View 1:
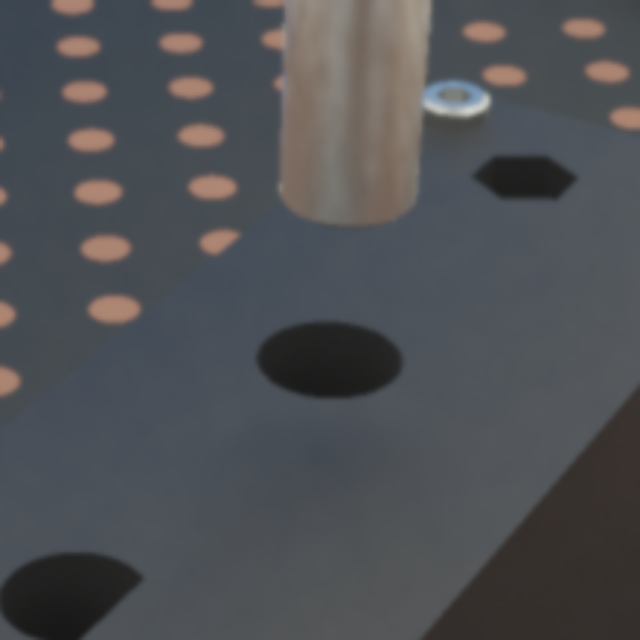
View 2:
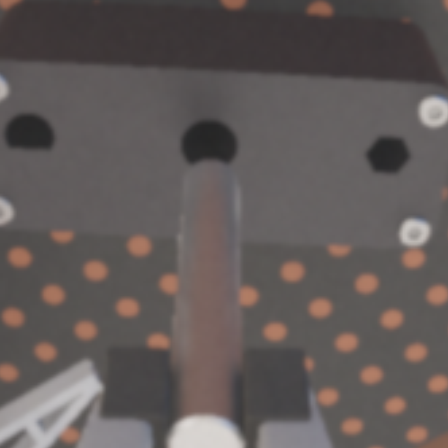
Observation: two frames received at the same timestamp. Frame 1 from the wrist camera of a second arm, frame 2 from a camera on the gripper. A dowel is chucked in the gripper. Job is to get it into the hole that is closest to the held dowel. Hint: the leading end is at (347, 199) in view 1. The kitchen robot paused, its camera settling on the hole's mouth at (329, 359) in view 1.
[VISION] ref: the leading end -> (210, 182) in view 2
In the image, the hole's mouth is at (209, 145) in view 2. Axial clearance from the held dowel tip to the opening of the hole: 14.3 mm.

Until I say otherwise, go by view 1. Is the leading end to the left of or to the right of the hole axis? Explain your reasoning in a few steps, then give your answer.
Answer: Leading end at (347, 199), hole at (329, 359)
Gap along the axis ≈ 14.3 mm
Pushed straight in, it lands at (340, 358)
Its miss has a component of 10.4 px to the right
Scale that way ≈ 12.12 px/mm
Offset = 10.4 / 12.12 = 0.9 mm
Final answer: right
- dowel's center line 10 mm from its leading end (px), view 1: (354, 77)
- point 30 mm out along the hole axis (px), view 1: (345, 4)
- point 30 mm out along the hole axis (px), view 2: (207, 221)
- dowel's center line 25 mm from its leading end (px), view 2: (209, 252)
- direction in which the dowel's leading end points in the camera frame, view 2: [0.00, -0.48, 0.88]
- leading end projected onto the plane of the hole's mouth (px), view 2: (211, 148)
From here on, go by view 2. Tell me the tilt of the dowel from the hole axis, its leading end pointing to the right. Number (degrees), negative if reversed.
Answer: 0
